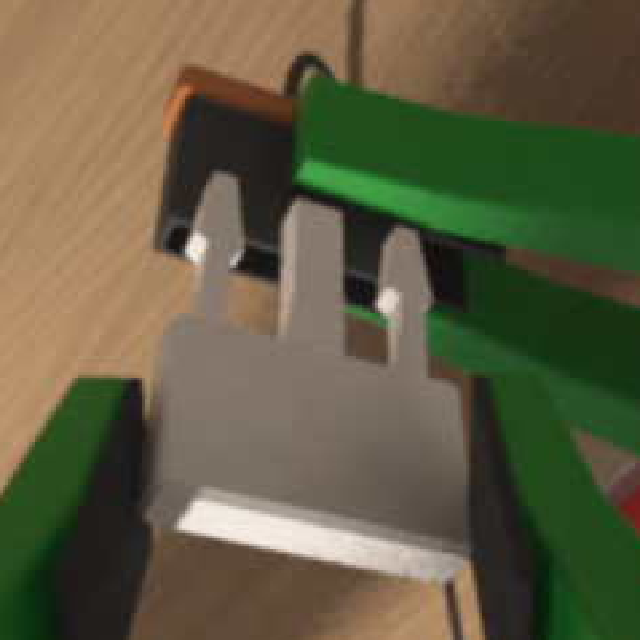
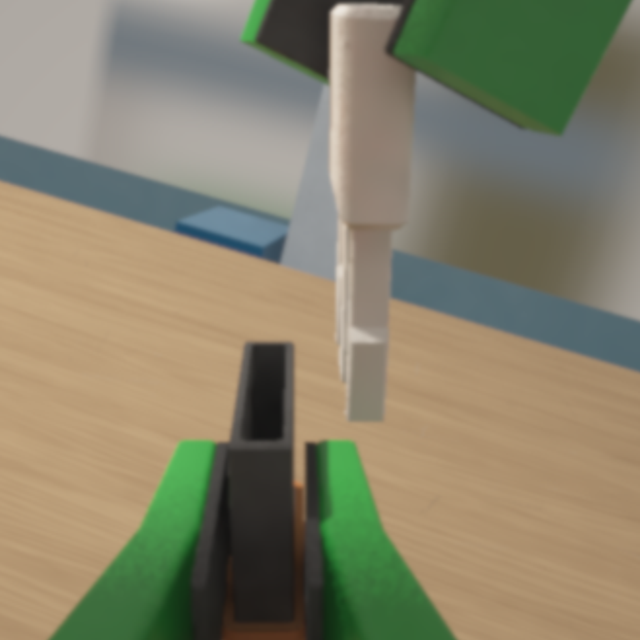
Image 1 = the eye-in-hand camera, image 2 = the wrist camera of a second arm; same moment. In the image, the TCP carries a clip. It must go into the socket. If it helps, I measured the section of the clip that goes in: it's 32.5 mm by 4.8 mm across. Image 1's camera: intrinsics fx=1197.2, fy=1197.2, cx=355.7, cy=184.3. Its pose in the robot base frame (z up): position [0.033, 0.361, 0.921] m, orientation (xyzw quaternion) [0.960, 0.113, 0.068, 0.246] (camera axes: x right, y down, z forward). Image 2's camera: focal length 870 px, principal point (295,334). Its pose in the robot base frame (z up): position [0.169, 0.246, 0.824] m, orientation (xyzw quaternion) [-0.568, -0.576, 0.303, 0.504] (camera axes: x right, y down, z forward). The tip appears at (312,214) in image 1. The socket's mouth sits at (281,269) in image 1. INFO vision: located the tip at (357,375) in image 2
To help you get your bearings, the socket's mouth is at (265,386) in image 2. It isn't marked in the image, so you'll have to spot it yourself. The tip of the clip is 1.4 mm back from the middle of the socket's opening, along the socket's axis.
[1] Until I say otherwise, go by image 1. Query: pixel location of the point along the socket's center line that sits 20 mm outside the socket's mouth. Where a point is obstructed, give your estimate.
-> (276,381)
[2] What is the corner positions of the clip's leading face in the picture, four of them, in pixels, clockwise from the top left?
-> (214,170), (418,232), (403,254), (202,195)
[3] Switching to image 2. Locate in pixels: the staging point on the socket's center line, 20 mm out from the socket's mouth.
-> (263,249)
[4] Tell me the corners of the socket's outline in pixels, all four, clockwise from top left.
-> (251,343), (286,343), (284,441), (238,441)
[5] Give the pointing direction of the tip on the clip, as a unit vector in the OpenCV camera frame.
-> [0.00, 0.93, 0.36]
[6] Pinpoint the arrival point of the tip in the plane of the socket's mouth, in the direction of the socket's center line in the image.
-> (357,384)
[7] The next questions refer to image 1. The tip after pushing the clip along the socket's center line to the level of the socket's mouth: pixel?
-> (312,207)
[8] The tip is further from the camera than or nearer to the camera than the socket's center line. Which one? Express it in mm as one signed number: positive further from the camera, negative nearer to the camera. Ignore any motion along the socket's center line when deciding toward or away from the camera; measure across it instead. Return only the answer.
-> -12.4
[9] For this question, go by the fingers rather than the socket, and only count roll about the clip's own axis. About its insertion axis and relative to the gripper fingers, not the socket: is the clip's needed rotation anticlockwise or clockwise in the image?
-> anticlockwise
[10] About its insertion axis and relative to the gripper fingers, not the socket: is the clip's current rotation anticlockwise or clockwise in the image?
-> clockwise
